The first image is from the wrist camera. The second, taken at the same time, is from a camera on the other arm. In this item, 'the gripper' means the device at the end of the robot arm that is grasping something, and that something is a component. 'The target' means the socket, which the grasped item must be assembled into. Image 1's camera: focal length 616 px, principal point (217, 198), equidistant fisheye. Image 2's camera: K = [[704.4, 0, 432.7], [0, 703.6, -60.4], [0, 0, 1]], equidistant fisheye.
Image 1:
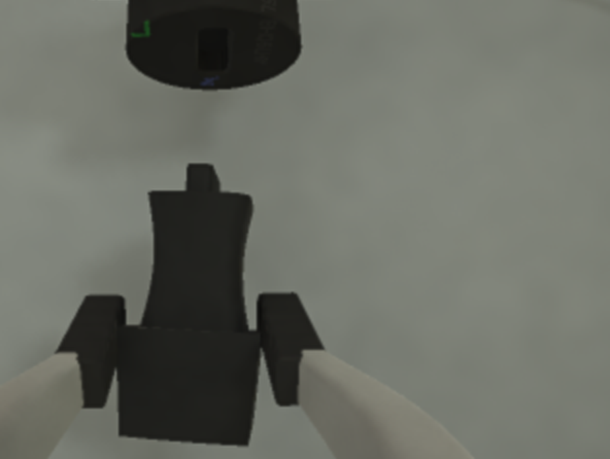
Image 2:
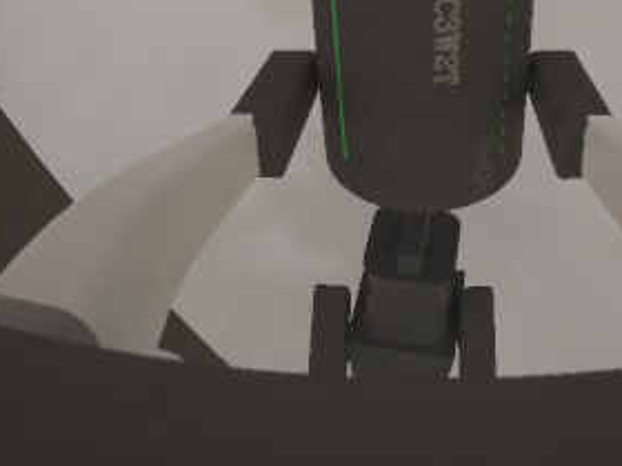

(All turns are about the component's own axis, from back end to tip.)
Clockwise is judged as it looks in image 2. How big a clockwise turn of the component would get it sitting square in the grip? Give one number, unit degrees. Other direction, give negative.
-7.0
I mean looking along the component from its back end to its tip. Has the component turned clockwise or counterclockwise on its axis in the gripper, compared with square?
counterclockwise
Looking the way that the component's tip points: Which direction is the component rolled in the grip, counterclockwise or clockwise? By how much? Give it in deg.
counterclockwise, 7.0°
